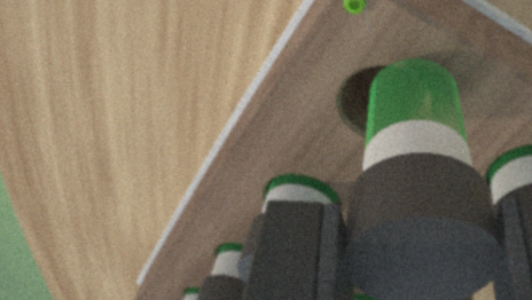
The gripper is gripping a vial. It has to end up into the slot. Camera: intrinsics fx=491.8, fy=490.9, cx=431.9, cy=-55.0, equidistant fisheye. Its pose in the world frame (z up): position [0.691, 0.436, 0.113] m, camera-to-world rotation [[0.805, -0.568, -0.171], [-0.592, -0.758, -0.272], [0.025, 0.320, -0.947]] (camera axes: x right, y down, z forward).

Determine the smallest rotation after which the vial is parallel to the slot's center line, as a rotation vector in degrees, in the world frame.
[1, -3, 0]

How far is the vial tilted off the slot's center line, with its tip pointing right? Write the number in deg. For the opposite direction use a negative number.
-2

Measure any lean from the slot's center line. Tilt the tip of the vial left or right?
Right

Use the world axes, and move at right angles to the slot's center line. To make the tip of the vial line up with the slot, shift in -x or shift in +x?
-x

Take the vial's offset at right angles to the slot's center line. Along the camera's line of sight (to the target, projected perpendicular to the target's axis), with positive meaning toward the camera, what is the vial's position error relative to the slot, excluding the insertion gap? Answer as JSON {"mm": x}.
{"mm": 5.1}

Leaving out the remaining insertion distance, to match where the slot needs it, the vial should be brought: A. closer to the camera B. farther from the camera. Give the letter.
B

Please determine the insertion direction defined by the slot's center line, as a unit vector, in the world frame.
[0.00, 0.00, -1.00]

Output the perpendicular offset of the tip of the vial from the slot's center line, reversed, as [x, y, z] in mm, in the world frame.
[-7.9, 0.0, 0.0]

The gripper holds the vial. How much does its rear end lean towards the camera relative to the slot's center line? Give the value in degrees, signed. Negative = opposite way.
3

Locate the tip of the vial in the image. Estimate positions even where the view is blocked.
[414, 93]

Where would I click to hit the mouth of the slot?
[385, 105]

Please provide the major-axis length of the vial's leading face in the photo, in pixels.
78

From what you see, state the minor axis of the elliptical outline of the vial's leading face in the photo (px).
64

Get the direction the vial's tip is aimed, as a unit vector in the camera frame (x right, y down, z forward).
[-0.06, -0.28, 0.96]

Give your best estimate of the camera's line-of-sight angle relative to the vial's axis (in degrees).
33

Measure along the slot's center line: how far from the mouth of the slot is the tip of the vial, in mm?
1.6 mm

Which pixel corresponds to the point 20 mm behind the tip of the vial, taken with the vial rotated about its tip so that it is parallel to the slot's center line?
[413, 157]

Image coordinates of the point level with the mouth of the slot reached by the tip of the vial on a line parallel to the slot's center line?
[414, 88]
